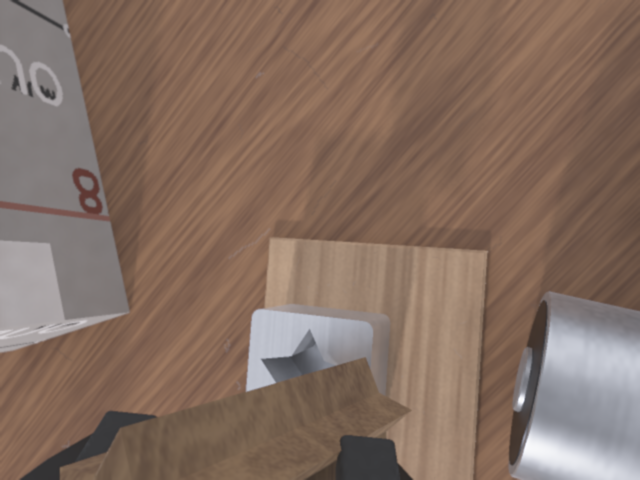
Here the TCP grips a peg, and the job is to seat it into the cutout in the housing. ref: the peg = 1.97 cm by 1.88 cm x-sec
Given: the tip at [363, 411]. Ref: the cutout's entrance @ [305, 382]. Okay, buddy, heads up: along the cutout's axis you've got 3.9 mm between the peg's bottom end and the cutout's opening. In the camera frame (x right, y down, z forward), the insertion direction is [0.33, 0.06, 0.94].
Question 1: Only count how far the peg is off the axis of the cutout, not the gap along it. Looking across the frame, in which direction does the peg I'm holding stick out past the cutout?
To the right.
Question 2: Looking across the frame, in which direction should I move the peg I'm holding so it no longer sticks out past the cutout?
To the left.
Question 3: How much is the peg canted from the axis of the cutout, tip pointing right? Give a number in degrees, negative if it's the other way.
+15
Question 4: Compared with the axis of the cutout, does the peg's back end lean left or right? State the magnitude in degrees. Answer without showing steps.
15 degrees left
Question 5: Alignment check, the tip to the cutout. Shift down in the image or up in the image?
up
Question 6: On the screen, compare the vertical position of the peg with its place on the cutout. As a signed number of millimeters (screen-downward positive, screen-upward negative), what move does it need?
-4 mm
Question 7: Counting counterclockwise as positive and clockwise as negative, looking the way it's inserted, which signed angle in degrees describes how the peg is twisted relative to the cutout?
-2°
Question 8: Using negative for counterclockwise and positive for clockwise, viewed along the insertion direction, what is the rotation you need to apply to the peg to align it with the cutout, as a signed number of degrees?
-2°
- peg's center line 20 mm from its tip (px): [300, 442]
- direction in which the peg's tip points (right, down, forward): [0.56, 0.06, 0.83]
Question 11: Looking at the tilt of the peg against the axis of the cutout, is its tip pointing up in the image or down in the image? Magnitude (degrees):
0 degrees
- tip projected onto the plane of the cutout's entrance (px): [368, 406]
